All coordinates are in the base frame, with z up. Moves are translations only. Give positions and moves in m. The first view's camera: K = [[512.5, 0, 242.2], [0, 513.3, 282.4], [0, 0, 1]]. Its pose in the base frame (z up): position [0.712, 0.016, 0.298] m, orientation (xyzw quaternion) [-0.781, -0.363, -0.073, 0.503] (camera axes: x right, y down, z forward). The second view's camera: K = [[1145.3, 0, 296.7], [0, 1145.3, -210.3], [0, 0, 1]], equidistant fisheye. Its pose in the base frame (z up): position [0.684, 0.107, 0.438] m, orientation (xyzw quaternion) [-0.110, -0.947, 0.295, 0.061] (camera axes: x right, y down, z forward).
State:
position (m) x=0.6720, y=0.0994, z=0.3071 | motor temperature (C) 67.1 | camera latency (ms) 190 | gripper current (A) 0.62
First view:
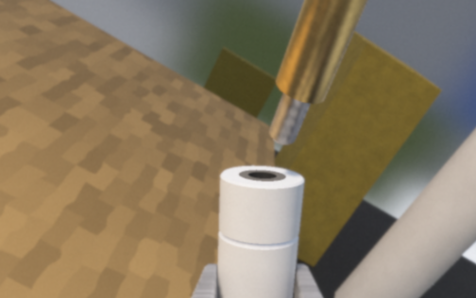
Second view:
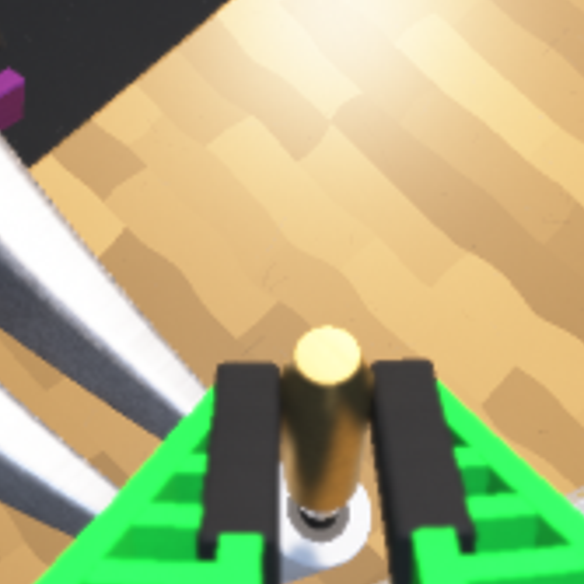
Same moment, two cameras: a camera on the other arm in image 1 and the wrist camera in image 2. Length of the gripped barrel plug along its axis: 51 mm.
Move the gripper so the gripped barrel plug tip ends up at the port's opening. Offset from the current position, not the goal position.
x=0.0001, y=0.0014, z=-0.0088

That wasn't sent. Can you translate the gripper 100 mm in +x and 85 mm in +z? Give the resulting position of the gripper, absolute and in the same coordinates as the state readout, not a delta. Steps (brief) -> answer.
Now at x=0.6720, y=0.0994, z=0.3071
Move by x=0.1000, y=0.0000, z=0.0850
x: 0.6720 + 0.1000 = 0.7720
y: 0.0994 + 0.0000 = 0.0994
z: 0.3071 + 0.0850 = 0.3921
So: x=0.7720, y=0.0994, z=0.3921
